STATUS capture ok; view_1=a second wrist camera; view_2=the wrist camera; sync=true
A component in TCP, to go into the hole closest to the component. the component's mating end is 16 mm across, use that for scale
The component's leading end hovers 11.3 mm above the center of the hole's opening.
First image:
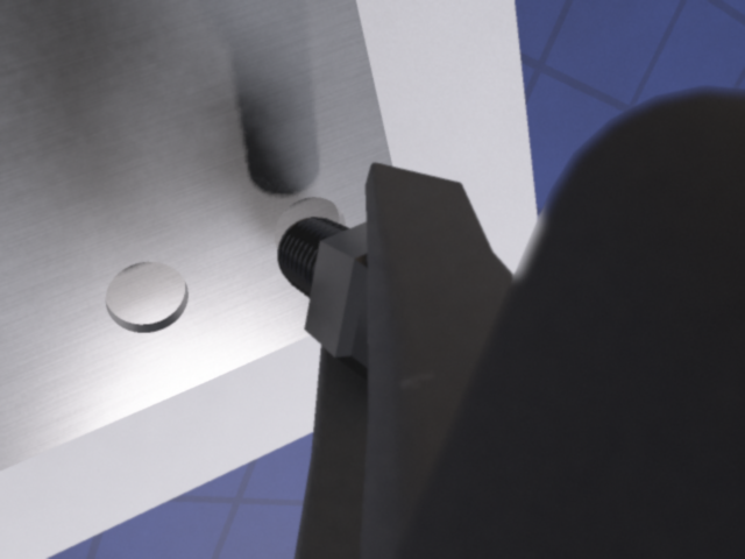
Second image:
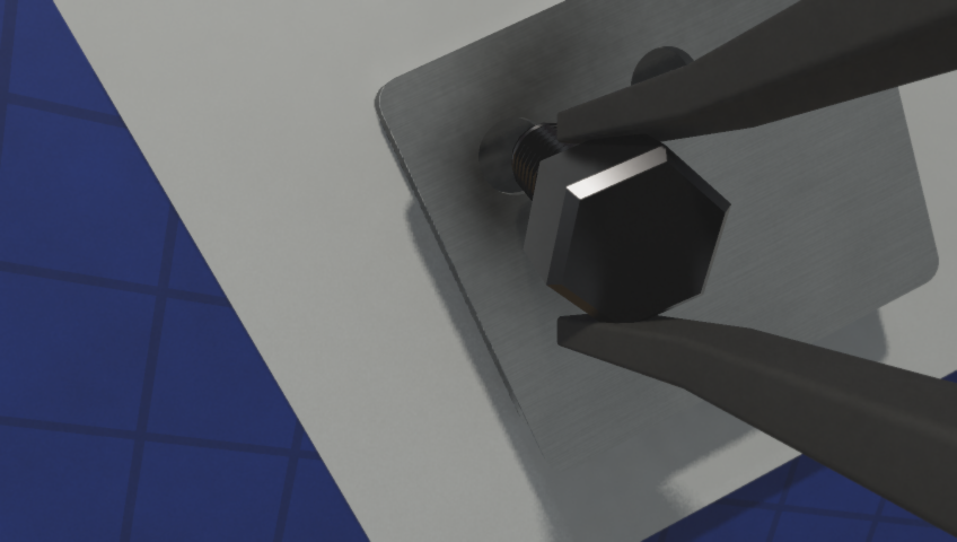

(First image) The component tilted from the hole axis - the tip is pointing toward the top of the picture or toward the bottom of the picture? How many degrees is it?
11 degrees down

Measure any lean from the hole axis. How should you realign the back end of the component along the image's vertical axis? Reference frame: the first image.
Tilt it down

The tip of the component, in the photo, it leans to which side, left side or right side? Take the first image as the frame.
left

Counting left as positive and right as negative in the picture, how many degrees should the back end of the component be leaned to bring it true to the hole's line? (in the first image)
2°

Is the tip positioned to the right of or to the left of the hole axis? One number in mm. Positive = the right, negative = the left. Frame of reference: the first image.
-3.6
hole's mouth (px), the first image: (310, 232)
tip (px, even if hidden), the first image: (311, 252)
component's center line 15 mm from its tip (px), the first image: (338, 268)
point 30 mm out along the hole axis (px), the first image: (361, 290)
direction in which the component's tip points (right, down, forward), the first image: [-0.42, -0.22, 0.88]
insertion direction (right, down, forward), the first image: [-0.39, -0.41, 0.83]
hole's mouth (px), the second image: (516, 156)
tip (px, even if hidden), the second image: (547, 158)
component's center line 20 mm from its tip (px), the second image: (578, 187)
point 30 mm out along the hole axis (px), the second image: (558, 166)
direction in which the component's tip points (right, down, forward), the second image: [-0.19, -0.40, 0.90]
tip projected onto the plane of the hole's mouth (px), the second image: (532, 155)
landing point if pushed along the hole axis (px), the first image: (295, 233)
